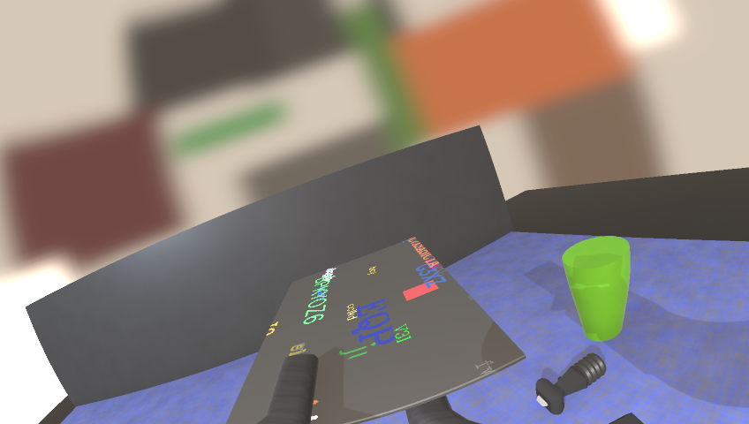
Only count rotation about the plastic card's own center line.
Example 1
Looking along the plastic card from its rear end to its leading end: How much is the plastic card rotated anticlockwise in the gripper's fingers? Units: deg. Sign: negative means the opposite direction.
+20
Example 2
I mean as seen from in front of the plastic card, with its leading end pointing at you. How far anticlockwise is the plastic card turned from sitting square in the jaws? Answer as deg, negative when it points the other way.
-20
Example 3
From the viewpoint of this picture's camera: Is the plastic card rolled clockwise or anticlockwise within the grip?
anticlockwise
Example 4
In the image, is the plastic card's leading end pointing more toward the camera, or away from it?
away
